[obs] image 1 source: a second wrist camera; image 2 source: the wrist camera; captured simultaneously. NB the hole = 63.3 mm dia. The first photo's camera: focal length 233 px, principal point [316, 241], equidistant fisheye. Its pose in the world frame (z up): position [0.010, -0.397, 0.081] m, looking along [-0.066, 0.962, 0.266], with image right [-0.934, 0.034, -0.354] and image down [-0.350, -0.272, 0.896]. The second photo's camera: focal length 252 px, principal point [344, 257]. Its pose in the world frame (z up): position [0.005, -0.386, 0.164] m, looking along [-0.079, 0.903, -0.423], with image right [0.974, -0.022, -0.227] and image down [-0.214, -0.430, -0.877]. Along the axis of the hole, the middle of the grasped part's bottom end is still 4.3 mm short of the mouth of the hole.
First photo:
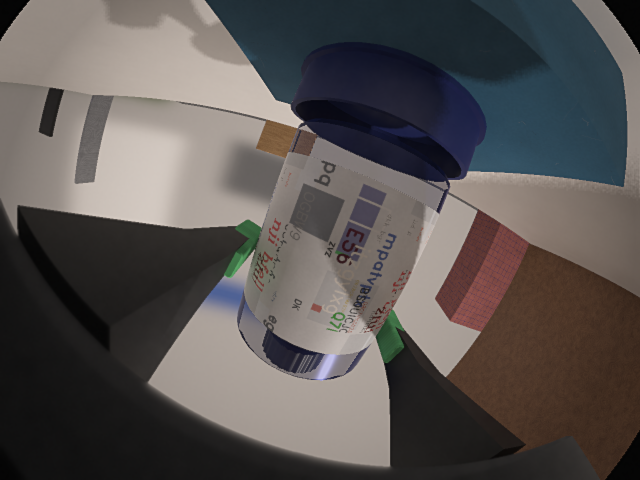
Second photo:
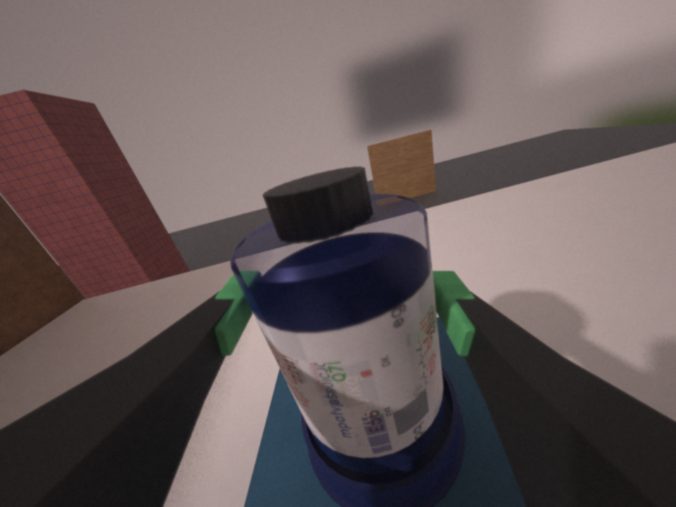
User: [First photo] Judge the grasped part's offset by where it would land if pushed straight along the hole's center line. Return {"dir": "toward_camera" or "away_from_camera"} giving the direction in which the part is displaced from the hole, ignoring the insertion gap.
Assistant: {"dir": "toward_camera"}
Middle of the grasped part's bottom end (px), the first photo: [376, 151]
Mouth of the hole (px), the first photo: [377, 142]
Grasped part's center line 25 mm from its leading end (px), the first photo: [350, 217]
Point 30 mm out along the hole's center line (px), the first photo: [347, 216]
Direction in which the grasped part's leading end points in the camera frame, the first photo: [0.35, -0.90, -0.26]
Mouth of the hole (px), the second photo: [374, 394]
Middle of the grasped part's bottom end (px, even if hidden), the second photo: [373, 395]
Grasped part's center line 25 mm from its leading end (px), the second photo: [361, 353]
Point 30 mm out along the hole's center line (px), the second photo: [361, 344]
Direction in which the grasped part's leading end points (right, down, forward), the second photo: [0.23, 0.87, 0.43]
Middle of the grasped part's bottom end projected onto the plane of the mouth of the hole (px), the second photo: [375, 402]
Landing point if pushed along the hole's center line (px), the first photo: [380, 141]
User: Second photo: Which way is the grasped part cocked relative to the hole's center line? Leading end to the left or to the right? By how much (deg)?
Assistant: 0 degrees
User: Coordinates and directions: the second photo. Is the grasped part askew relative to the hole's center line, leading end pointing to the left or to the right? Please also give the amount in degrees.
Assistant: 0 degrees
